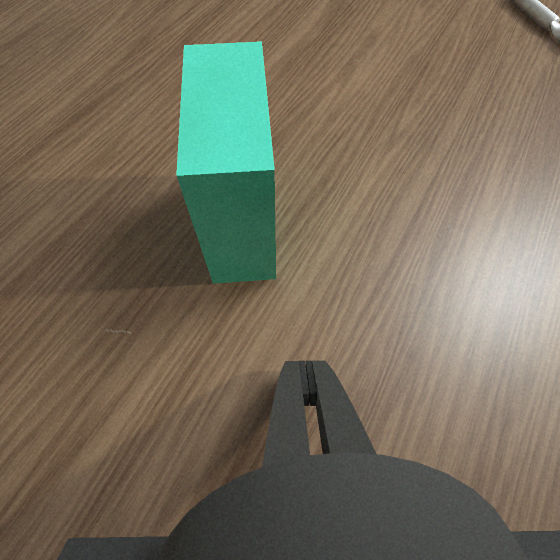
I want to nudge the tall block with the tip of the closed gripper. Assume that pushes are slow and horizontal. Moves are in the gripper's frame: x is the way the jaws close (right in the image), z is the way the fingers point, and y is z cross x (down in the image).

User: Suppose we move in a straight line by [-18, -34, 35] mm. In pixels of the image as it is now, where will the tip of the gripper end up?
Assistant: [259, 256]

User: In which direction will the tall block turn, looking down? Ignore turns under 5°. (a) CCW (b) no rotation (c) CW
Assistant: b
